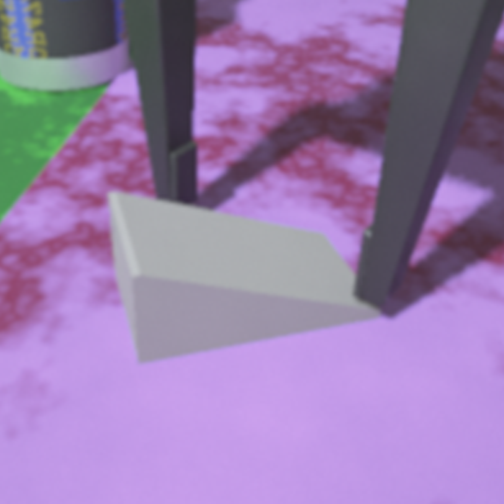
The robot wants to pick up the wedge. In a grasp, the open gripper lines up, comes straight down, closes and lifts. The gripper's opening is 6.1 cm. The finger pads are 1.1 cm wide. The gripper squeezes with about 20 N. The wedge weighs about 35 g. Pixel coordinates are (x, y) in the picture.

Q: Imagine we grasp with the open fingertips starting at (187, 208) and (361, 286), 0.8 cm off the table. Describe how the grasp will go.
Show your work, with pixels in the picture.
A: Way in: clear.
The fingers overlap it by 0.8 cm from their tips.
They meet a corner or a slope.
That's too steep for friction to hold.
Answer: It slips out of the fingers as they lift.
